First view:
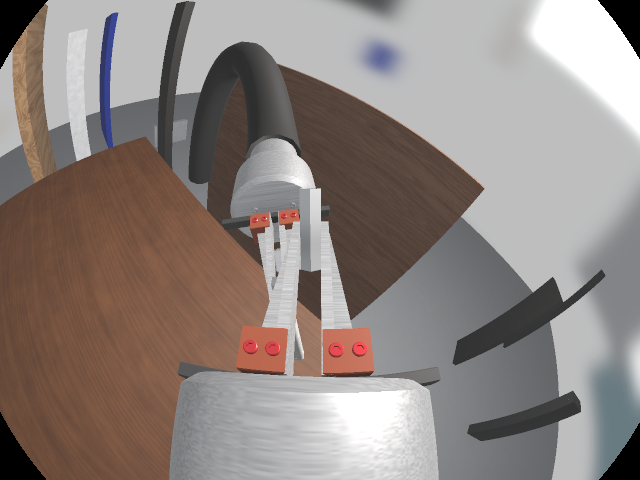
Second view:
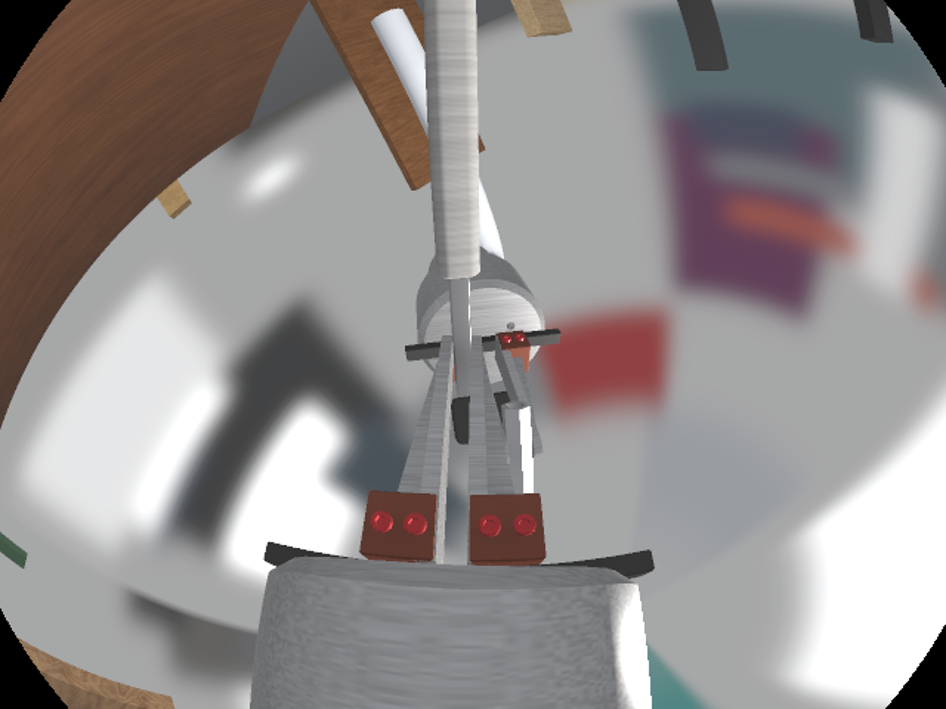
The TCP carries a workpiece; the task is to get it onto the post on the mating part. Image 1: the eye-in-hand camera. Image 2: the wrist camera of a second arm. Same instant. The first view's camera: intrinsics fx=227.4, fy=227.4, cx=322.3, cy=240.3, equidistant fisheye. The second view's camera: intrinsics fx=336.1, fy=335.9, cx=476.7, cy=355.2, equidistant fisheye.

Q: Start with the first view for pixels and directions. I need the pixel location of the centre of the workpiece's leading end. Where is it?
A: [311, 267]

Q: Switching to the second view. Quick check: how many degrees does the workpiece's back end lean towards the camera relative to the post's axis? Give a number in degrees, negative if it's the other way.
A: 29

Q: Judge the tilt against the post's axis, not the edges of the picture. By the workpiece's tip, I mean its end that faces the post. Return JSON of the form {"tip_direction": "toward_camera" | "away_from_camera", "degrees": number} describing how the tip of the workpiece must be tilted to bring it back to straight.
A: {"tip_direction": "toward_camera", "degrees": 29}

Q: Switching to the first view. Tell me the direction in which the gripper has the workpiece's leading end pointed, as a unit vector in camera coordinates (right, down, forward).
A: [0.00, 0.96, 0.26]

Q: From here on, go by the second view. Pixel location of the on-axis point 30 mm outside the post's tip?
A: [466, 434]

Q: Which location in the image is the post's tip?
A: [464, 391]

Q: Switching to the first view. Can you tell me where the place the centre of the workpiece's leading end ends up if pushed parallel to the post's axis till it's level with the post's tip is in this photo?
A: [312, 277]

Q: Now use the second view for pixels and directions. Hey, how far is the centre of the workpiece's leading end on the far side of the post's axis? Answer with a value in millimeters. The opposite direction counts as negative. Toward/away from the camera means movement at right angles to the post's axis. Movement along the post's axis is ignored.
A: 2.0

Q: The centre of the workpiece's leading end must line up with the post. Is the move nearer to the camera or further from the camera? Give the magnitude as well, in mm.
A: 2.0 mm nearer

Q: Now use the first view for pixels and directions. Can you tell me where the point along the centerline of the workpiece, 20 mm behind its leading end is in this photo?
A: [310, 234]

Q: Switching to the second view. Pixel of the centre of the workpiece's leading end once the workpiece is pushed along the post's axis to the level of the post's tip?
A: [516, 388]

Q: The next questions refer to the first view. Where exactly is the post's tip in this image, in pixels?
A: [276, 281]

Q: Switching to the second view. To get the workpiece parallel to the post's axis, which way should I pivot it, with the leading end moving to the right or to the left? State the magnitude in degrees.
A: 6° right

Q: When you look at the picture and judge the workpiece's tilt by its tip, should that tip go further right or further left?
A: The tip should go further right.

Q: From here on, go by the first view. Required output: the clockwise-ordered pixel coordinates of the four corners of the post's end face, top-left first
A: [272, 276], [282, 277], [281, 285], [270, 285]

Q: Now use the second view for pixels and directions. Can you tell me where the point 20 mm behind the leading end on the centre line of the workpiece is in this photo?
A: [518, 445]

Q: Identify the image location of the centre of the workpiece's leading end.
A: [515, 405]

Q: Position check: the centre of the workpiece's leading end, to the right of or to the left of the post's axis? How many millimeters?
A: 22.0 mm right

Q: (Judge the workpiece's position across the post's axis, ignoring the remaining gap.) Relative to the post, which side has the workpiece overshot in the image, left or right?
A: Right
